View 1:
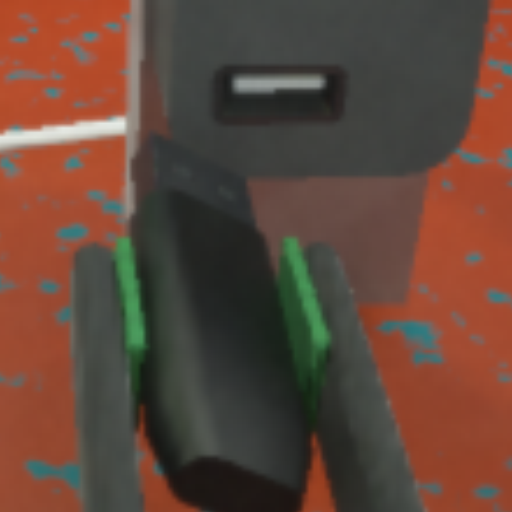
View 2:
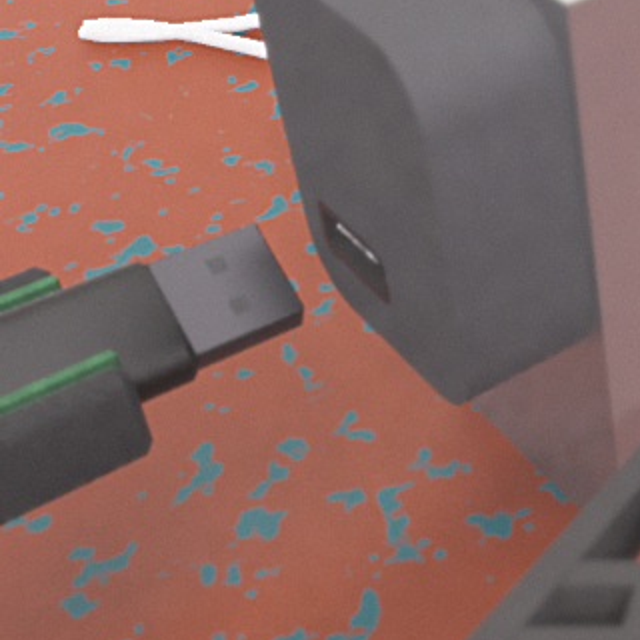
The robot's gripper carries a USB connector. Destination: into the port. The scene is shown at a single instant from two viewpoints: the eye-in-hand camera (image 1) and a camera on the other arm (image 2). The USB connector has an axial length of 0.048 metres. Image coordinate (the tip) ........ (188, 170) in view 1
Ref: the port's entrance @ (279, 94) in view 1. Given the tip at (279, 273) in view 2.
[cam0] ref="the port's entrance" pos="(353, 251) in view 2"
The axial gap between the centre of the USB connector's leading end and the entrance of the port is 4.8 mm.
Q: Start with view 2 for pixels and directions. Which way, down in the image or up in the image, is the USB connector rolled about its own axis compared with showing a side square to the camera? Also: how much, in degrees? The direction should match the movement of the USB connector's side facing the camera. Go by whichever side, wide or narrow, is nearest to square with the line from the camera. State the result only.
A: Up, 23°

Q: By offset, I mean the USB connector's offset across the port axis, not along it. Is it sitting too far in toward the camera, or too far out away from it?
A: Too far out away from it

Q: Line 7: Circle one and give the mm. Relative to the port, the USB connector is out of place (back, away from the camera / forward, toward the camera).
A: Back, away from the camera, 11.8 mm

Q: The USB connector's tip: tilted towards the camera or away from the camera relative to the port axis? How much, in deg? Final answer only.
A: Towards, 2°

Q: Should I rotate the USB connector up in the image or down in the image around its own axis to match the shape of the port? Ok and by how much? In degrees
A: Up, 30°

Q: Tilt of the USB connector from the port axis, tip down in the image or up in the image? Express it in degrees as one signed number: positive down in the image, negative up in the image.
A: 1

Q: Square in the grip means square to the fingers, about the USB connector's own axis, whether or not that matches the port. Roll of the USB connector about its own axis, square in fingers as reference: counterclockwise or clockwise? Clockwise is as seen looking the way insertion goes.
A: Clockwise
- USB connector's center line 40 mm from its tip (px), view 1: (228, 427)
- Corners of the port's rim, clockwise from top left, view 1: (223, 74), (338, 74), (333, 114), (220, 115)
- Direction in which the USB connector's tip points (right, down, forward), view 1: [0.04, -0.55, 0.83]
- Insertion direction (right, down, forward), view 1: [0.00, -0.55, 0.83]
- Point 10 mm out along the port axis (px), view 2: (262, 292)
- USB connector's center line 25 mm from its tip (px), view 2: (40, 371)
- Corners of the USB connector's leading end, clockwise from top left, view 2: (254, 220), (305, 308), (303, 325), (254, 239)
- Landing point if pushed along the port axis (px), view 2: (320, 255)
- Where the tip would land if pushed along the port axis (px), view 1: (183, 147)

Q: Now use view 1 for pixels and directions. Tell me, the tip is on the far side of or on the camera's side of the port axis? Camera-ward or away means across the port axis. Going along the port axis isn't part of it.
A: Far side

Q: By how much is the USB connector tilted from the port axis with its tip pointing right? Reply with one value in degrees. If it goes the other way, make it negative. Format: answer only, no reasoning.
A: 2

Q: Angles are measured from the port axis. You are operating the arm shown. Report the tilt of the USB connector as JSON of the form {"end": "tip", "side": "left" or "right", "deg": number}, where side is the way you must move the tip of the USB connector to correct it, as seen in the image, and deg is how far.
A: {"end": "tip", "side": "left", "deg": 2}
